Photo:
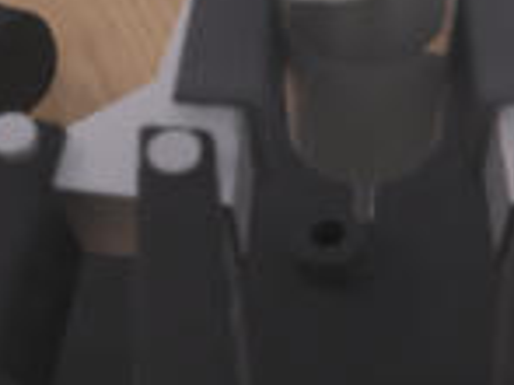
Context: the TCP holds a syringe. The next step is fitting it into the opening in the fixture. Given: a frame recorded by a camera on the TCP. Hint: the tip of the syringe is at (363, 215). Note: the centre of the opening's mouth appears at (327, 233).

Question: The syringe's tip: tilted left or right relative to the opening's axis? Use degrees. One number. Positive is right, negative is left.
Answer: -7
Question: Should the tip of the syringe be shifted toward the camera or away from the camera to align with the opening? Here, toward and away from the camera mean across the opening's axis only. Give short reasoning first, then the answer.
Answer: Tip at (363, 215), opening at (327, 233)
Gap along the axis ≈ 4.4 mm
Pushed straight in, it lands at (367, 231)
Its miss has a component of 8.0 px toward the camera
Scale that way ≈ 4.9 px/mm
Offset = 8.0 / 4.9 = 1.6 mm
Final answer: away
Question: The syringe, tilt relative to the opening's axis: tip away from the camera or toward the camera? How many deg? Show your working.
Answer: Tip at (363, 215)
30 mm back along its center line: (366, 96)
If it were straight, that would be at (330, 75)
The difference has a component of 24.7 px toward the camera
At about 5.24 px/mm, that's 24.7 / 5.24 = 4.7 mm
Its rear end leans asin(4.7 / 30) = 9° that way, so its tip points away from the camera
Final answer: away, 9 degrees
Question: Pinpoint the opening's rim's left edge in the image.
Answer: (309, 237)
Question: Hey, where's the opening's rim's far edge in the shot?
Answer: (324, 220)
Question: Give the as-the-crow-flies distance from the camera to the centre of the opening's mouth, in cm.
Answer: 13.9 cm
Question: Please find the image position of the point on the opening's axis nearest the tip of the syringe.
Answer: (322, 216)
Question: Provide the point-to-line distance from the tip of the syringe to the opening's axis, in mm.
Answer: 6.2 mm
